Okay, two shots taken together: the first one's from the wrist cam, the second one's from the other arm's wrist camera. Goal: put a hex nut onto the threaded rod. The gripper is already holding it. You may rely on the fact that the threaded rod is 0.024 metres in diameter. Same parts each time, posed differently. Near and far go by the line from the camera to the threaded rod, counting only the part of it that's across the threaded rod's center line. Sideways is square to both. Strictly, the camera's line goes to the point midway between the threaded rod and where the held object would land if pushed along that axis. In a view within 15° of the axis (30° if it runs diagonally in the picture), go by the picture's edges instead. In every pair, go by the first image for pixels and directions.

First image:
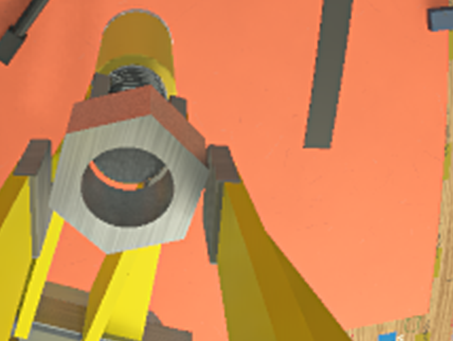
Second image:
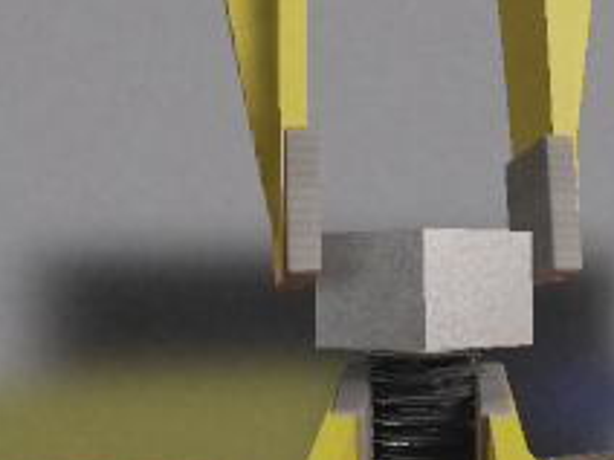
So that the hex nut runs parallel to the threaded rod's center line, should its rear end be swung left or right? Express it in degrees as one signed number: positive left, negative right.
0
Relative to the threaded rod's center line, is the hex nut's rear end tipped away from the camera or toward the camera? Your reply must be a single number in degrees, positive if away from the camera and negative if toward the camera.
-1
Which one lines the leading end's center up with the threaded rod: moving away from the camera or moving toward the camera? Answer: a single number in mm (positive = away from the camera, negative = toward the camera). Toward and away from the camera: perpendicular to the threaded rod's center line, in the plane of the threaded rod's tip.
-0.3
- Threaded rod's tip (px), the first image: x=129, y=151
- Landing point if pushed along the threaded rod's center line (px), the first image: x=129, y=152

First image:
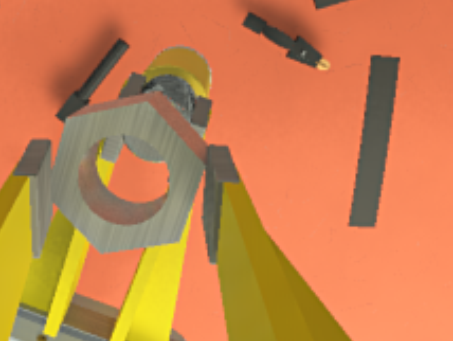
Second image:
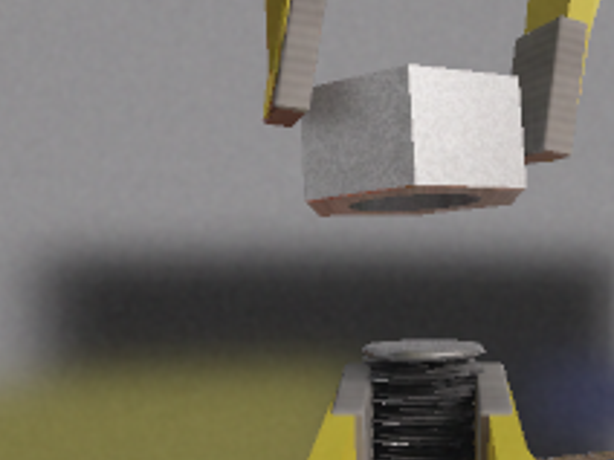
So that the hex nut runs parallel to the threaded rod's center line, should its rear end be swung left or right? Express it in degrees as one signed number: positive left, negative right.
-3
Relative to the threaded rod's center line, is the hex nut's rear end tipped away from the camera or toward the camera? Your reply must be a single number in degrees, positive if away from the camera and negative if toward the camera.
-2
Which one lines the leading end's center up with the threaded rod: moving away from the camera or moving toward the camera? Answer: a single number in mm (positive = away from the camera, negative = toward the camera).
-3.4
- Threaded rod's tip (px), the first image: x=155, y=130
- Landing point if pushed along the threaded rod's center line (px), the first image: x=148, y=137

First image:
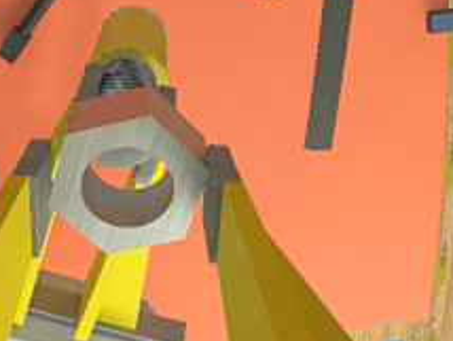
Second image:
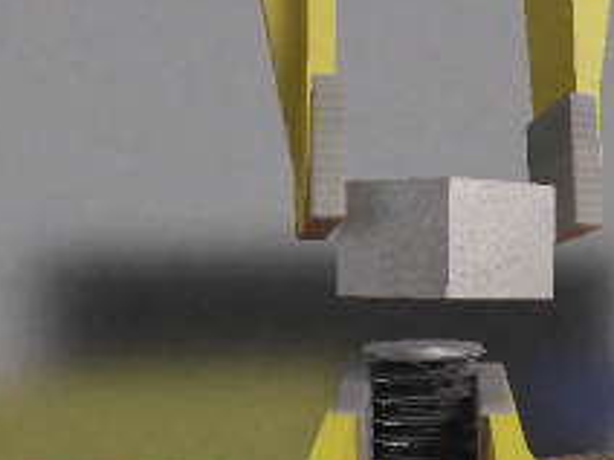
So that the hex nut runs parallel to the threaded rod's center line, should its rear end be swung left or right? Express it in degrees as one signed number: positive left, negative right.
1
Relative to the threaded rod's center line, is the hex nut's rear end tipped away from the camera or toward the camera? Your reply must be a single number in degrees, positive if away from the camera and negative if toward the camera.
1
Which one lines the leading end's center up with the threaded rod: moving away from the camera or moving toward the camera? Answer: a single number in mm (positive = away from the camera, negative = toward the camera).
-0.2
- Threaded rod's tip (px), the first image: x=118, y=136
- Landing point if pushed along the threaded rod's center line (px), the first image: x=131, y=138
